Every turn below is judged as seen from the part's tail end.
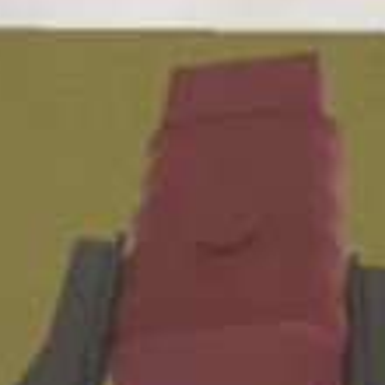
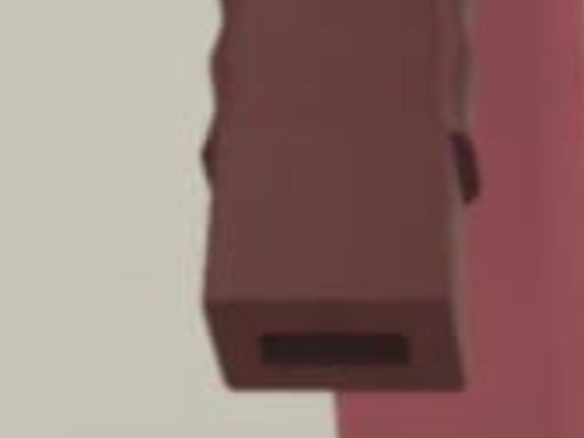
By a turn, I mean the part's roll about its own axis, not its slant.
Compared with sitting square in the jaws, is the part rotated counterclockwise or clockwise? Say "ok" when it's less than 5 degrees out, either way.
Counterclockwise
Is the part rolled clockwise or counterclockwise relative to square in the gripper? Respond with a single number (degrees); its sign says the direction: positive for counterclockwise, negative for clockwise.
12
